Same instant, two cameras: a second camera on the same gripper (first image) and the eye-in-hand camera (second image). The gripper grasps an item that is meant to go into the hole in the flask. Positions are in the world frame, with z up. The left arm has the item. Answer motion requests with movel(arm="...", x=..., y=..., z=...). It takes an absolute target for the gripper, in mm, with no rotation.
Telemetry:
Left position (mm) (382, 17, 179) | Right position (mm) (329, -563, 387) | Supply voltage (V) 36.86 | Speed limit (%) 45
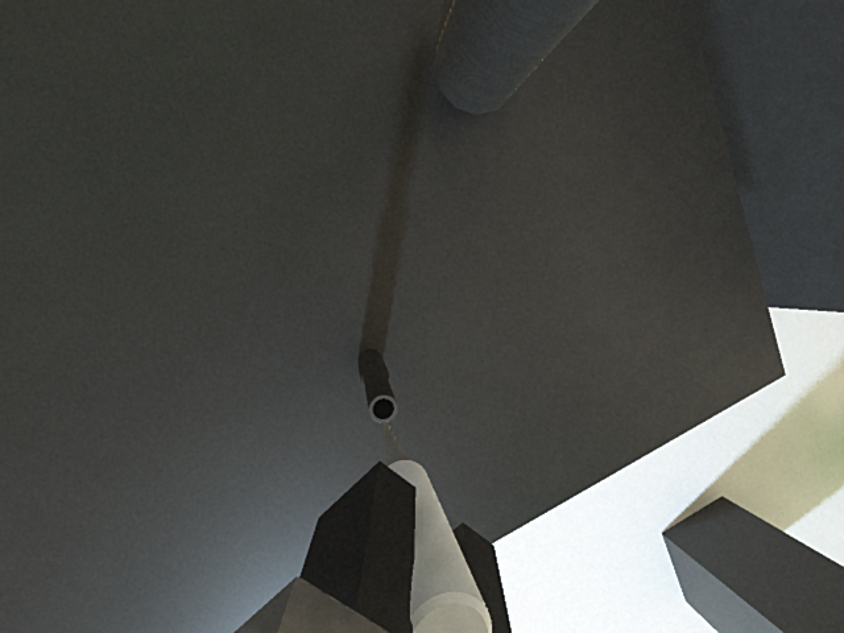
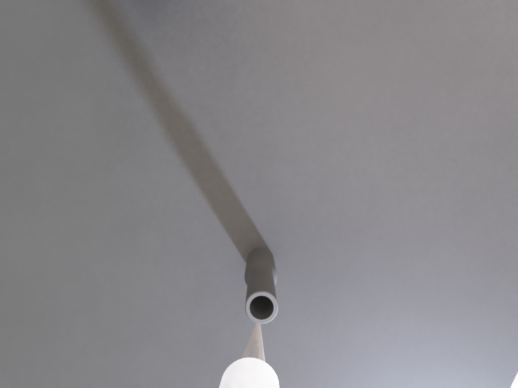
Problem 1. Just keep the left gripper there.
movel(arm="left", x=382, y=17, z=179)
